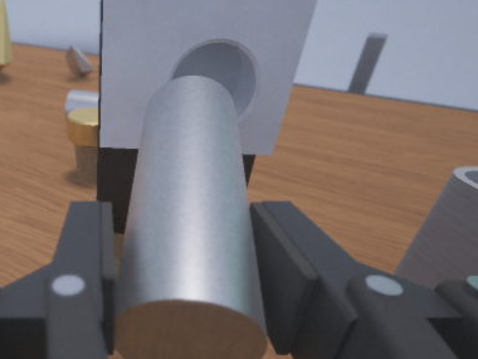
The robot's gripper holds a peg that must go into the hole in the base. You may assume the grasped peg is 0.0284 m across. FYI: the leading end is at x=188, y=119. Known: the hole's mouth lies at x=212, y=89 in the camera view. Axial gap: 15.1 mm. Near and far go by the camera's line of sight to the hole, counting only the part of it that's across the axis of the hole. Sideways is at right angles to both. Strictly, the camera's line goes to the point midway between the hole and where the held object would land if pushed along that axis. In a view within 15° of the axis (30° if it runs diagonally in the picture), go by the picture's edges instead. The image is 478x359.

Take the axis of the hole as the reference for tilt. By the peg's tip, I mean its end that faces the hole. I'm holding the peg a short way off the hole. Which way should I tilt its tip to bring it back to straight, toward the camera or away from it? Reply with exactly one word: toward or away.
away

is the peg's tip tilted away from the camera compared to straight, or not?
no

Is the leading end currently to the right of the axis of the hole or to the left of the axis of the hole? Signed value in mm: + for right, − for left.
-10.5

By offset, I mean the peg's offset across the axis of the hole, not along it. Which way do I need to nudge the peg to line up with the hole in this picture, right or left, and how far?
Right, 10.5 mm
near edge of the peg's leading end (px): x=168, y=81
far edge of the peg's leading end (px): x=206, y=153
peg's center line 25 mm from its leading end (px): x=187, y=166
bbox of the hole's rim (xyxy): [169, 43, 256, 131]
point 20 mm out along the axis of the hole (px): x=223, y=107
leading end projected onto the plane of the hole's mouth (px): x=183, y=105
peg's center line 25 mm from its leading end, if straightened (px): x=199, y=150
